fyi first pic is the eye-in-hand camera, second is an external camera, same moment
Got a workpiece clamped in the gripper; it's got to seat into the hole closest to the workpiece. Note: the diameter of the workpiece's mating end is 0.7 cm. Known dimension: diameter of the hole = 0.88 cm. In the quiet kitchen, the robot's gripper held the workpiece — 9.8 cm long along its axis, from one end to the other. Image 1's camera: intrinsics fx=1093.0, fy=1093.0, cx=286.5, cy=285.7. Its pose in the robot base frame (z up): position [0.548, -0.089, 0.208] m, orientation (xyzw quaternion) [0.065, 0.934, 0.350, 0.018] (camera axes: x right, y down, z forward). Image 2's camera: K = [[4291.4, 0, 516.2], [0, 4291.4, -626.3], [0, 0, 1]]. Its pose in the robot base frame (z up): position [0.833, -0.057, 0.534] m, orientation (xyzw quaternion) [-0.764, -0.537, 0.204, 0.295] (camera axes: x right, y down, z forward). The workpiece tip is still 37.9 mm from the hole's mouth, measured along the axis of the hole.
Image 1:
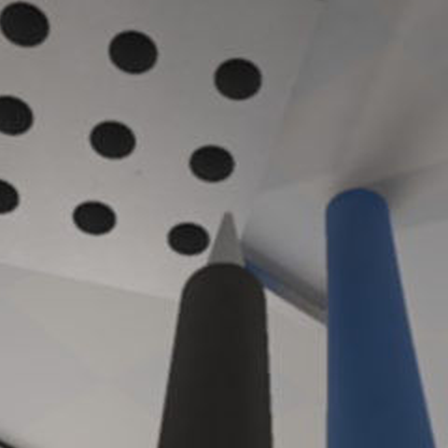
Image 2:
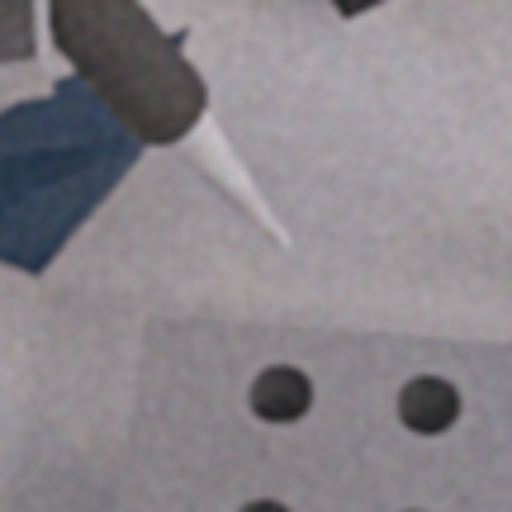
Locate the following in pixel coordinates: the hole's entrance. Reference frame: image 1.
(238, 79)
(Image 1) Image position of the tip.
(228, 215)
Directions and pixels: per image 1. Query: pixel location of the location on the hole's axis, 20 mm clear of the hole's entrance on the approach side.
(235, 142)
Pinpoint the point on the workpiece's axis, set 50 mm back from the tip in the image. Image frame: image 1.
(220, 349)
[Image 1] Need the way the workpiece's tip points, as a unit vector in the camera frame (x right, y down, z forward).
[-0.03, -0.35, 0.93]
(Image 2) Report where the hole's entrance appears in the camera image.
(281, 394)
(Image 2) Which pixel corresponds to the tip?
(284, 243)
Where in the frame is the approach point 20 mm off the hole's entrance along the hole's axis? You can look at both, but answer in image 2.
(275, 315)
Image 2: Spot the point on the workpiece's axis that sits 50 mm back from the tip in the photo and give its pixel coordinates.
(118, 48)
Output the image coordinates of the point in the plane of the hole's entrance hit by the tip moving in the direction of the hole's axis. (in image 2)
(294, 397)
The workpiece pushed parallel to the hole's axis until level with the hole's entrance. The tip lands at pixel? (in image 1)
(234, 87)
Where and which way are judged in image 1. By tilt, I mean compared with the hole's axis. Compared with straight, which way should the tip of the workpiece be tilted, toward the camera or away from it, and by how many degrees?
Toward the camera, 20°
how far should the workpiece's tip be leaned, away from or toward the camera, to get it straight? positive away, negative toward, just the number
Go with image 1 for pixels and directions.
-20°
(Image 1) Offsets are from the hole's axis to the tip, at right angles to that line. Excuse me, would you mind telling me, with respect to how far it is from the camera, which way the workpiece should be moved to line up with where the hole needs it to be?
Nearer the camera
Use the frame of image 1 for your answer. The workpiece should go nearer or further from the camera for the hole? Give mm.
Nearer, 2 mm.
